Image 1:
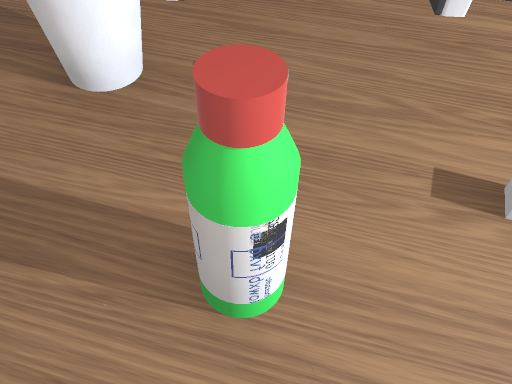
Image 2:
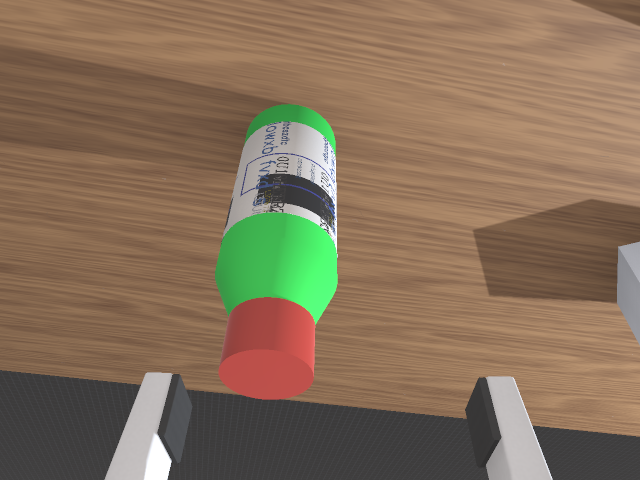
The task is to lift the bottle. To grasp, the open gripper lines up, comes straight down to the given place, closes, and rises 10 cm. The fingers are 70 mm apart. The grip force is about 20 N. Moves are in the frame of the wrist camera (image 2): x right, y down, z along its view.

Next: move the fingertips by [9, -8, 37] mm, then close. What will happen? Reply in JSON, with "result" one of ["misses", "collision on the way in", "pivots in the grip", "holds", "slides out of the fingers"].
{"result": "collision on the way in"}
